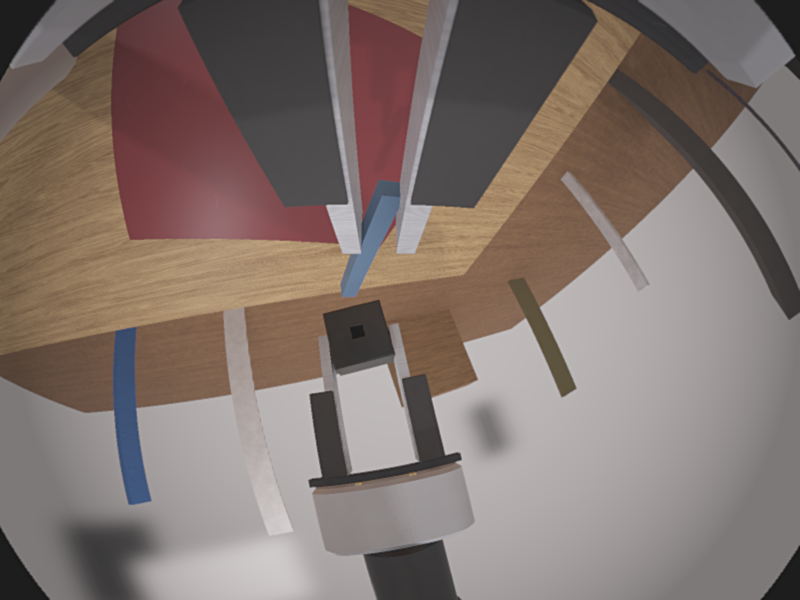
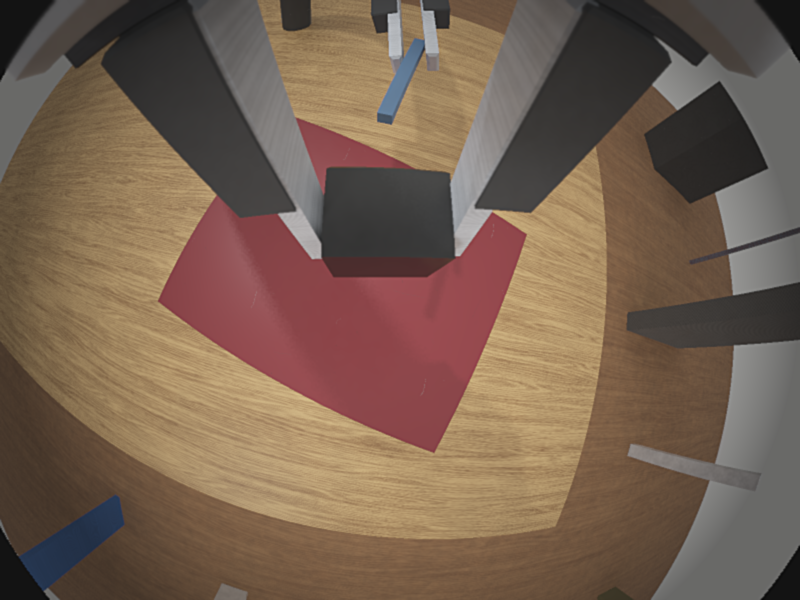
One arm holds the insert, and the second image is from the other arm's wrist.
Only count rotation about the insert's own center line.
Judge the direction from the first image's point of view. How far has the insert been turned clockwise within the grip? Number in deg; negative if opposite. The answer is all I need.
-10
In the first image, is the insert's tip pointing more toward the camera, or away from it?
Away
